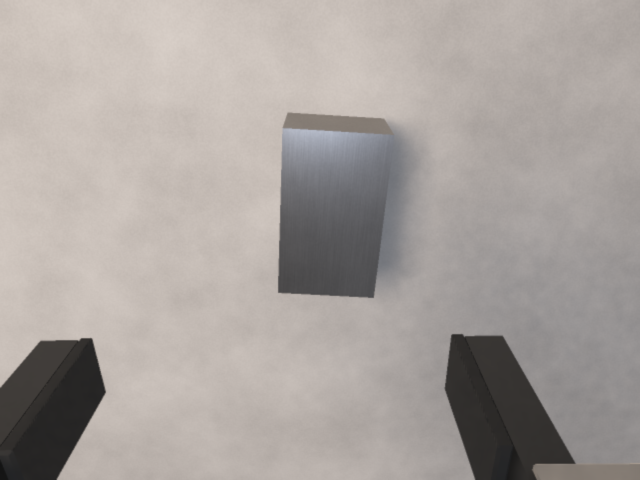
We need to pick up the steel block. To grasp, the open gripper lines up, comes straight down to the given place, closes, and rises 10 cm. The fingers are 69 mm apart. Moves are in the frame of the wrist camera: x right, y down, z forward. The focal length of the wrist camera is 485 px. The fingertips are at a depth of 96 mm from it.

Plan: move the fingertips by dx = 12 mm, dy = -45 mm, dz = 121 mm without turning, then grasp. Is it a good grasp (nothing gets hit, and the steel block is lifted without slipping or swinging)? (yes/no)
yes

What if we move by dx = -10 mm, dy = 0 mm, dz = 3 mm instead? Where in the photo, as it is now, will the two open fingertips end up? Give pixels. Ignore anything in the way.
(57, 360) and (393, 357)

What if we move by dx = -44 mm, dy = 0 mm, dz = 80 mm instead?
(79, 308) and (268, 306)

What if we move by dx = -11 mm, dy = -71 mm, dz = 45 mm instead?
(130, 82) and (367, 79)

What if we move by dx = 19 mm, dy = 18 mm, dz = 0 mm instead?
(193, 454) and (540, 451)

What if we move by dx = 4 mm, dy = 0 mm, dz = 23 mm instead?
(156, 341) and (437, 338)

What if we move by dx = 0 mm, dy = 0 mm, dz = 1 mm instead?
(102, 363) and (446, 360)
